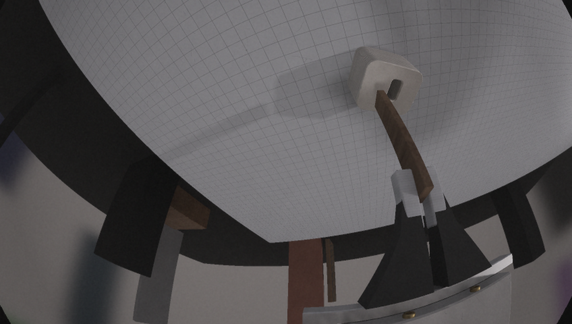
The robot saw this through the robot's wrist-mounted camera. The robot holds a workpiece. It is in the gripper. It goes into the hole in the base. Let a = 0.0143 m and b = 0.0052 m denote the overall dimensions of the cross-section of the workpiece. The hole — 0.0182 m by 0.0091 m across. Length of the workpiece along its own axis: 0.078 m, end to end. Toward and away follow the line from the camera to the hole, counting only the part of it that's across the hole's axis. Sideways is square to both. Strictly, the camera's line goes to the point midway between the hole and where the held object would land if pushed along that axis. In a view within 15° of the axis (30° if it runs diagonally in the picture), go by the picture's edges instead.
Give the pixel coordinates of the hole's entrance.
[394, 90]
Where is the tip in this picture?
[379, 98]
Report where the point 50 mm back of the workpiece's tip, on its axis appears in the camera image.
[405, 150]
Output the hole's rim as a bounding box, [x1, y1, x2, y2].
[385, 79, 403, 101]
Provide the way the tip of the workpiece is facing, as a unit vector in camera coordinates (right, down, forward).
[0.05, -0.75, 0.66]
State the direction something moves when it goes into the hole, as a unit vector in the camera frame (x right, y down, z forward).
[0.03, -0.76, 0.65]
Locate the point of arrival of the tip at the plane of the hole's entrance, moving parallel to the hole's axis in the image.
[374, 91]
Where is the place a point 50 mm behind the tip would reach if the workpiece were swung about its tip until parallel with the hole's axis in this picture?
[407, 151]
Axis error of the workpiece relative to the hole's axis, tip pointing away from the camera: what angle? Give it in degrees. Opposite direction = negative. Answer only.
1
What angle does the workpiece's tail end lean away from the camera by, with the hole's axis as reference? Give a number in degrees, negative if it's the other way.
-1
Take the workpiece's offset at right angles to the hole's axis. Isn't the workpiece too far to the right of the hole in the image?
No
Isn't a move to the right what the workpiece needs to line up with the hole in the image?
Yes
